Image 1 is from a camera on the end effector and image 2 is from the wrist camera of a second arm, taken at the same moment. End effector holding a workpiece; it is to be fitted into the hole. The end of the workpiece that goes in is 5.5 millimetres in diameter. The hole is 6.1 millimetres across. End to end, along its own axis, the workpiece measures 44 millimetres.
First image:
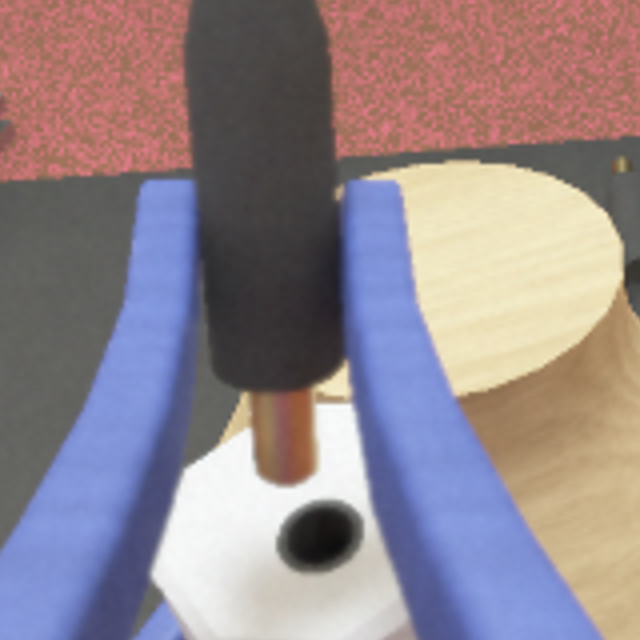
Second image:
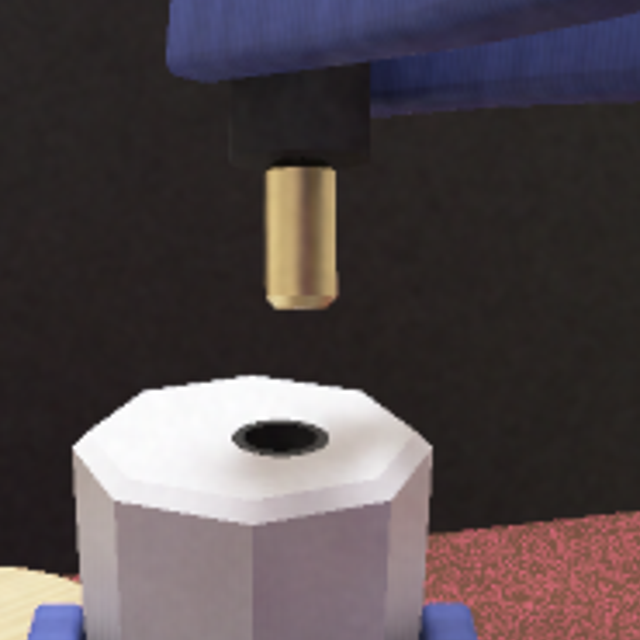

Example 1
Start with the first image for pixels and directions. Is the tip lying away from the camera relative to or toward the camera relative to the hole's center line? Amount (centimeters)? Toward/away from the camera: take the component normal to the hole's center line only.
toward, 0.22 cm
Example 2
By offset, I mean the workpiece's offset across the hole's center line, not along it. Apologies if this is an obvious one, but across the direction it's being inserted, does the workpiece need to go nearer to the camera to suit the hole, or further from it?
further
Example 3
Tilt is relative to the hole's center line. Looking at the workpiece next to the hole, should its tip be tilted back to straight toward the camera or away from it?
Its tip should be tilted back away from the camera.
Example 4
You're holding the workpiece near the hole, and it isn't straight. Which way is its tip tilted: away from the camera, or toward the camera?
toward
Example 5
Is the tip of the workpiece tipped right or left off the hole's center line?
left
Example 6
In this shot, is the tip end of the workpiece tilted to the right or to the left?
It's tilted to the left.
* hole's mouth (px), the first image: (320,535)
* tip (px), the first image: (287,474)
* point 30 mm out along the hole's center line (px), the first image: (221,299)
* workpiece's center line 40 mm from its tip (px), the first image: (253,9)
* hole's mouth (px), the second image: (280,437)
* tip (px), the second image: (301,308)
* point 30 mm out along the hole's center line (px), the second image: (284,50)
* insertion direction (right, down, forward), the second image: [0.00, 0.89, 0.46]
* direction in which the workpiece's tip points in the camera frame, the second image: [0.01, 0.99, 0.13]
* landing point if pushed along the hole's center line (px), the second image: (299,446)
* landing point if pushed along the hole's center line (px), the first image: (322,557)
